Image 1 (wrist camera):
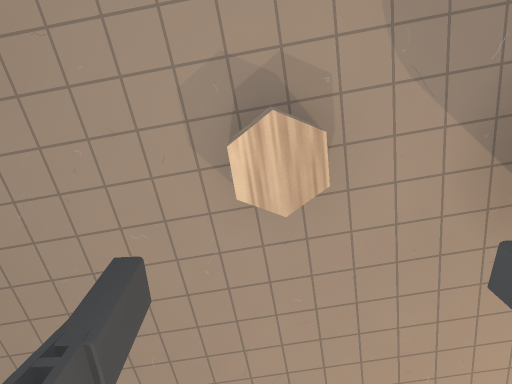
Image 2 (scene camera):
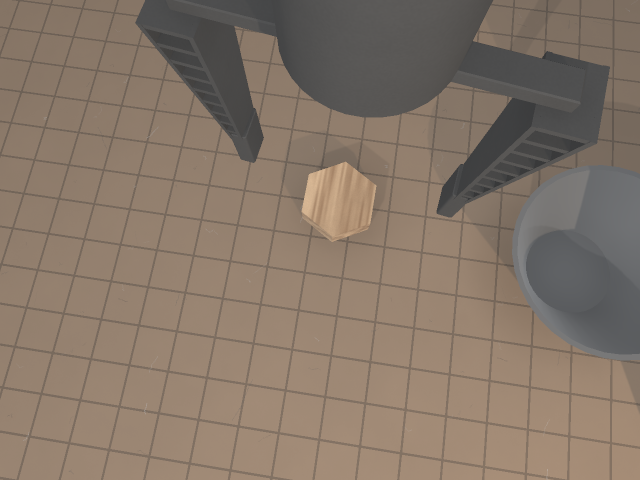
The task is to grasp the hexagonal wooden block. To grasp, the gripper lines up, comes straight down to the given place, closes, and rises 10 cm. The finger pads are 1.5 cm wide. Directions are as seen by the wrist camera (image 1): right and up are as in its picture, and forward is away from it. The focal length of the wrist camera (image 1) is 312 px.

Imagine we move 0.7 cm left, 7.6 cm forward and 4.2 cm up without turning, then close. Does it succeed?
Yes
